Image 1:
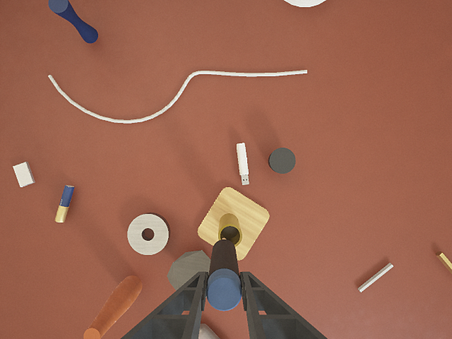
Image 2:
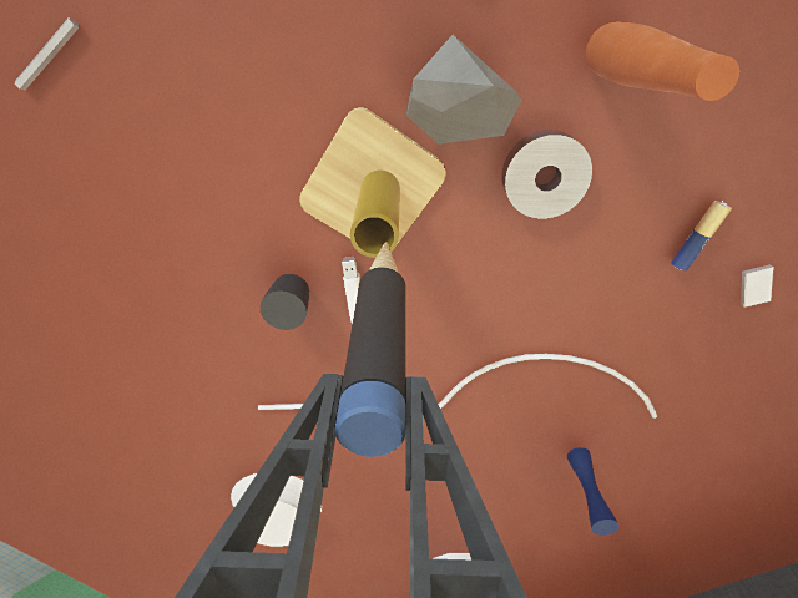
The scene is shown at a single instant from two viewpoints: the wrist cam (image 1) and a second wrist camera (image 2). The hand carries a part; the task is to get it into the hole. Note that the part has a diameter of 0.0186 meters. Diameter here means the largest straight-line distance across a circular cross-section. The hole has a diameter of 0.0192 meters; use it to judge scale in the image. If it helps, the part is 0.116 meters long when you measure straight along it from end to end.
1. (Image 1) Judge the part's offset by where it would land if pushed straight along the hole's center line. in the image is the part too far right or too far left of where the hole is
too far left
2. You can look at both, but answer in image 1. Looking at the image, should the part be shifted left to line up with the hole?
No
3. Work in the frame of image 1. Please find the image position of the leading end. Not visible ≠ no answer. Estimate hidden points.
[224, 238]
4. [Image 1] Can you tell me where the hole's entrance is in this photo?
[230, 236]
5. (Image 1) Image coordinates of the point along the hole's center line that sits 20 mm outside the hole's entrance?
[230, 241]
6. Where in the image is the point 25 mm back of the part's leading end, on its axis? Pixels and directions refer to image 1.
[224, 245]
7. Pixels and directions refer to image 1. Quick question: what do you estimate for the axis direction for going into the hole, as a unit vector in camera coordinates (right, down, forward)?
[0.00, 0.00, 1.00]
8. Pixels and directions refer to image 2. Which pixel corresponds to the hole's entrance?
[374, 235]
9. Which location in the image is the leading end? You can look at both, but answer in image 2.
[385, 244]
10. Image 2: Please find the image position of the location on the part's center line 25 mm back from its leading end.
[383, 270]
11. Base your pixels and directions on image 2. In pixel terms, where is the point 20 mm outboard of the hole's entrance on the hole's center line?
[371, 254]
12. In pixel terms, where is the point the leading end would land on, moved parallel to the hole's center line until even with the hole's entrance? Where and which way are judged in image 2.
[386, 235]
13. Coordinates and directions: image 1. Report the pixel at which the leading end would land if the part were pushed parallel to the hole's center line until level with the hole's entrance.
[224, 236]
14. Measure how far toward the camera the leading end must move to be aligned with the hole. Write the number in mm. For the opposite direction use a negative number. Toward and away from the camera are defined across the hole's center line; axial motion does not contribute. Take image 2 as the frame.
-0.8
